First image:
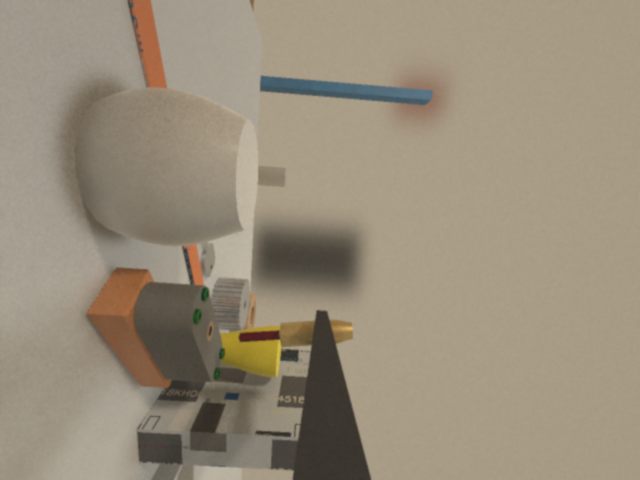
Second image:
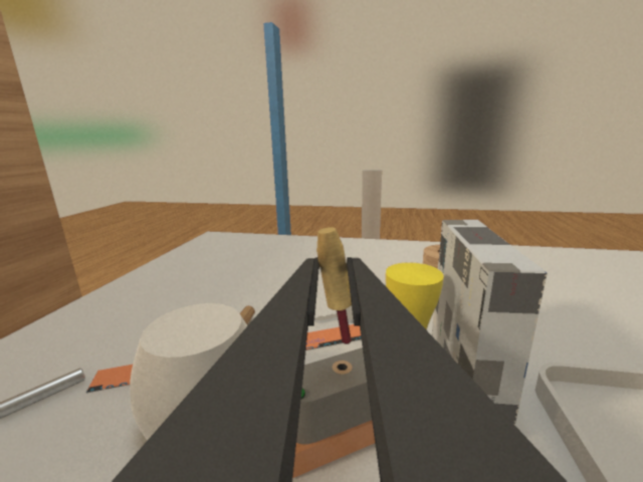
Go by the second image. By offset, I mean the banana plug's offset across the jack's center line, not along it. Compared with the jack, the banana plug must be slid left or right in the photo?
Left
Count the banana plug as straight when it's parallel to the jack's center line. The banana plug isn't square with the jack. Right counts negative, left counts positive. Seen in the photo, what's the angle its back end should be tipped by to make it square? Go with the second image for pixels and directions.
-9°
